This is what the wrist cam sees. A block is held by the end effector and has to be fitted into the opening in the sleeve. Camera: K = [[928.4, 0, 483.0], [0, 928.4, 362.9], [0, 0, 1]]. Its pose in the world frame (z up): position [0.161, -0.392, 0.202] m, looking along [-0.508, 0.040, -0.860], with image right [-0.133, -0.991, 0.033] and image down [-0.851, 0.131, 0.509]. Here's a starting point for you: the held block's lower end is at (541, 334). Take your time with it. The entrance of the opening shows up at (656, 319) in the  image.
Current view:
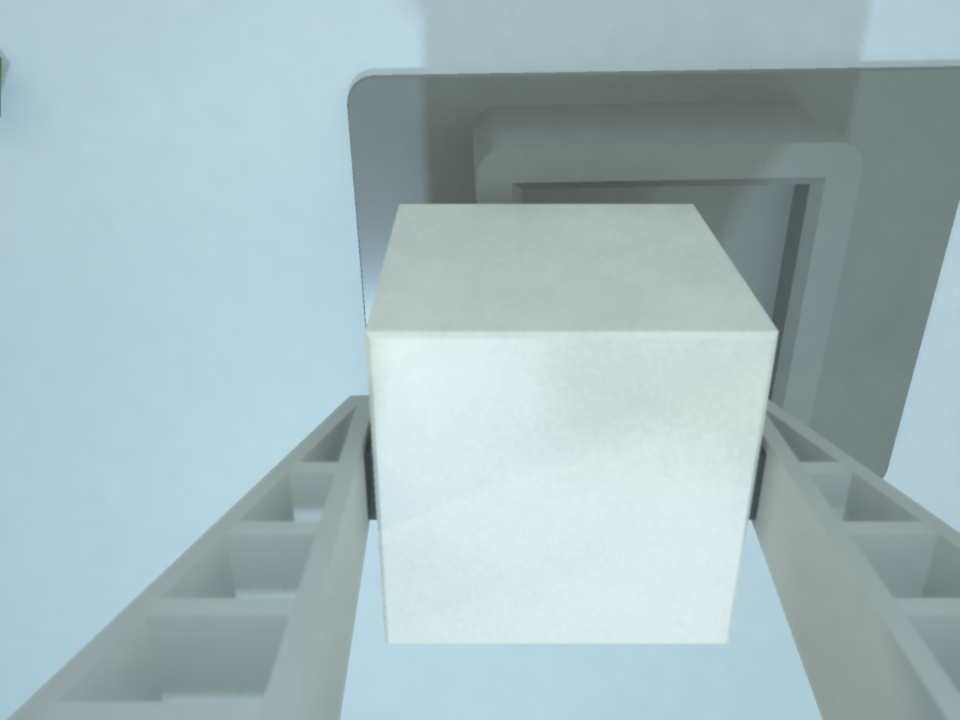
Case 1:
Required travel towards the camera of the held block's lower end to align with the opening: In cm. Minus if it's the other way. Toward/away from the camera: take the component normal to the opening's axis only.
-0.76
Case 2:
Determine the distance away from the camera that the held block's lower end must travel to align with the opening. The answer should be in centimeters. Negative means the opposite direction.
0.76
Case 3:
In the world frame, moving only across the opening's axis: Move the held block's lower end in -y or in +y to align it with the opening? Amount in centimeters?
-y, 2.36 cm
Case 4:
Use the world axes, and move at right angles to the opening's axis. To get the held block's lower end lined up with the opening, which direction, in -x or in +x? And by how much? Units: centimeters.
-x, 0.34 cm
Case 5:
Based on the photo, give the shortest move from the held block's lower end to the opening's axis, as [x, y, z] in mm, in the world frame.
[-3.4, -23.6, 0.0]
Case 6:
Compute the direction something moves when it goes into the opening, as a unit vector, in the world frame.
[0.00, 0.00, -1.00]
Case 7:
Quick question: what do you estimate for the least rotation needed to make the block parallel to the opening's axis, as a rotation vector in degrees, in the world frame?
[1, -4, 0]
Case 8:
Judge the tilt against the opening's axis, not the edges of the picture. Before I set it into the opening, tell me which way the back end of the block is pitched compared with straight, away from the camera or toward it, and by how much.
Toward the camera by 4°
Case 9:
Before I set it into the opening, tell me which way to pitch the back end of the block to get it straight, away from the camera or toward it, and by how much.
Away from the camera by 4°
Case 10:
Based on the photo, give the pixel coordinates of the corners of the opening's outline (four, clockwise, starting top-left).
(522, 193), (813, 187), (770, 428), (519, 434)
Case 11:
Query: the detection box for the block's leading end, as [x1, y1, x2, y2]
[403, 206, 687, 448]
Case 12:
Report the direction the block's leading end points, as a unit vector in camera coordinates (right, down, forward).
[0.00, -0.45, 0.89]
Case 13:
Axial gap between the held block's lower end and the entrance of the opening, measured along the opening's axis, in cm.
0.61 cm
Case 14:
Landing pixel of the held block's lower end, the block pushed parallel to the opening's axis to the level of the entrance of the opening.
(539, 320)
